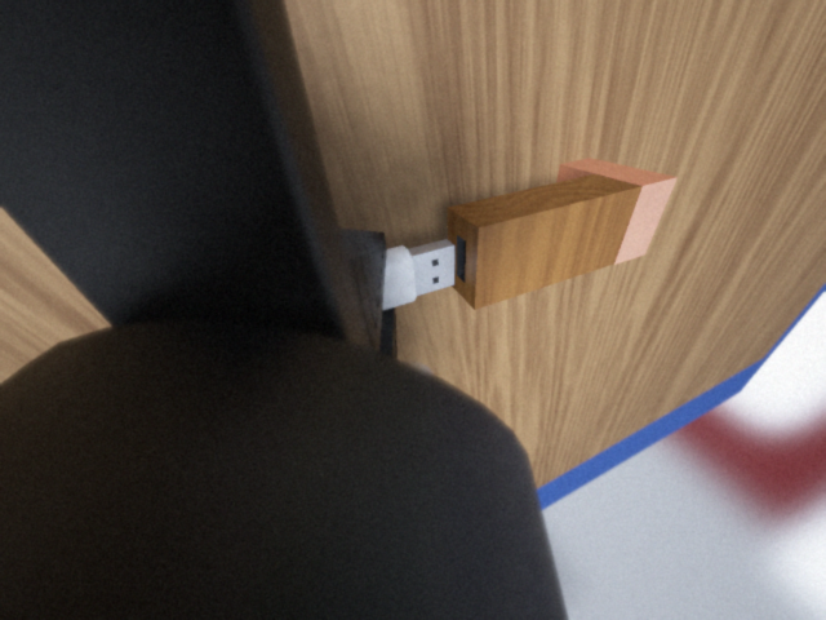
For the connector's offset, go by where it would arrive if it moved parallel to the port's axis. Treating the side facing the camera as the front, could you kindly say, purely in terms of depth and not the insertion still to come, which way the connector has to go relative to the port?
Toward the front
